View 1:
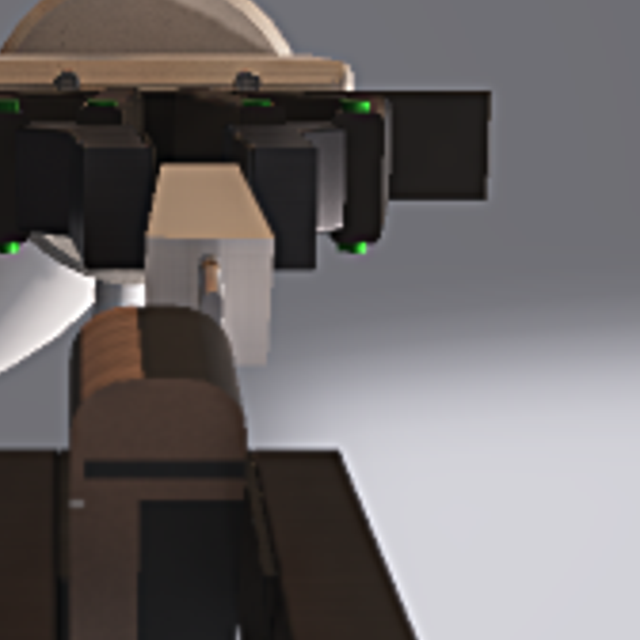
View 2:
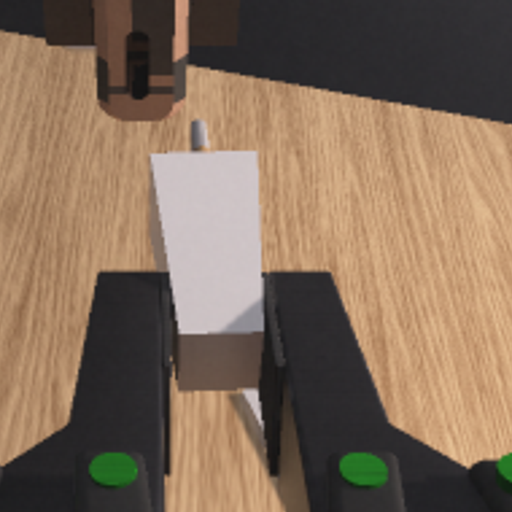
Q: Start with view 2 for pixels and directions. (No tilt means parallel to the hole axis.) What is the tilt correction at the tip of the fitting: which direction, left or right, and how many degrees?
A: Right, 2.2°
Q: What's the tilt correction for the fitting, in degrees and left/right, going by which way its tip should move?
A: 2.2° right
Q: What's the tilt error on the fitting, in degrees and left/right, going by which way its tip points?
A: 2.2° left
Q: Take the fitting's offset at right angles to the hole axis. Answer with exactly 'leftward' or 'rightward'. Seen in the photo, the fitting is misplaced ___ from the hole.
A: rightward
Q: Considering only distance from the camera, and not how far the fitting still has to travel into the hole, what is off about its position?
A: It is too close to the camera
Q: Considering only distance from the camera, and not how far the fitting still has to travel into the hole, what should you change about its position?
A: Move it farther from the camera
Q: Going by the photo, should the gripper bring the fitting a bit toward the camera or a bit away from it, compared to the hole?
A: A bit away from the camera, 4 mm.
